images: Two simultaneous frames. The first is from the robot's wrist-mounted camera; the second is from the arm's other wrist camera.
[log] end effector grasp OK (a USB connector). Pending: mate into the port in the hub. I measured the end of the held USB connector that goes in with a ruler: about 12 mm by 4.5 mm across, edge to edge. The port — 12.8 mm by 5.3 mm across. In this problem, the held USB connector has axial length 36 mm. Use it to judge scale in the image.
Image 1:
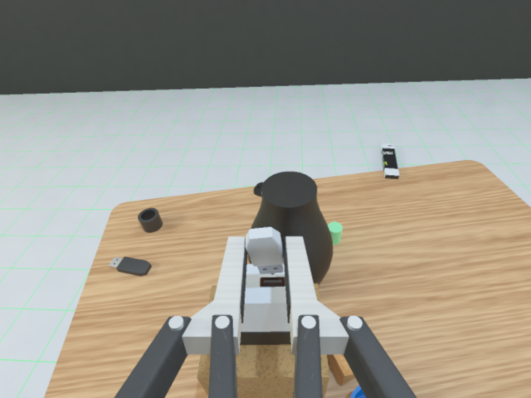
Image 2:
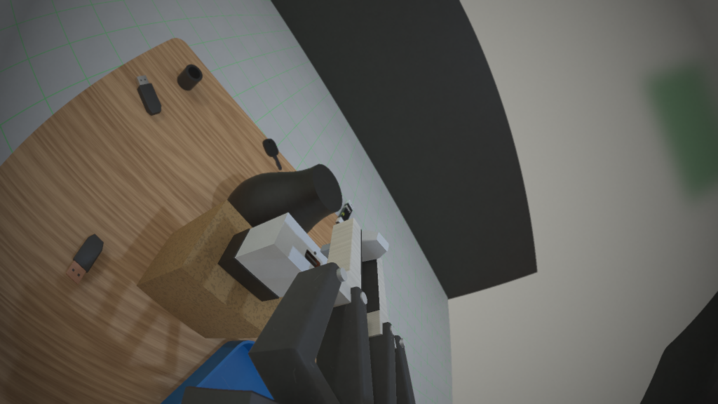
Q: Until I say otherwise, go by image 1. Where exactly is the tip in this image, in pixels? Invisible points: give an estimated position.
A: (271, 269)
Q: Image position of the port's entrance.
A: (272, 281)
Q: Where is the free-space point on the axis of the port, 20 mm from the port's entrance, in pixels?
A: (270, 259)
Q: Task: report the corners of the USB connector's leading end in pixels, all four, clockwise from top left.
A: (259, 266), (283, 264), (283, 272), (259, 274)
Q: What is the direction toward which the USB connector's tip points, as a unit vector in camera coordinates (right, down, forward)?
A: [0.14, 0.60, 0.79]
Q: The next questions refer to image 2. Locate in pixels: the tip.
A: (327, 254)
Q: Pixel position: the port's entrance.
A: (312, 260)
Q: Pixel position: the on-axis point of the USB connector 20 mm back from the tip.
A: (356, 248)
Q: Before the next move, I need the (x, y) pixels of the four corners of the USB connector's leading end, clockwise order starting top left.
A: (322, 245), (335, 257), (333, 264), (319, 251)
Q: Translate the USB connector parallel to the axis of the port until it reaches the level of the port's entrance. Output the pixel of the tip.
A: (313, 259)
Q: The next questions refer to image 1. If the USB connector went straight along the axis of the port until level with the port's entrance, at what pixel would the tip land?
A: (272, 280)
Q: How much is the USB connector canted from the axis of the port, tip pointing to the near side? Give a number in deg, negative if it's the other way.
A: -10
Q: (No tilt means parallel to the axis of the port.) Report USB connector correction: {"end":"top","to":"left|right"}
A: {"end":"top","to":"right"}
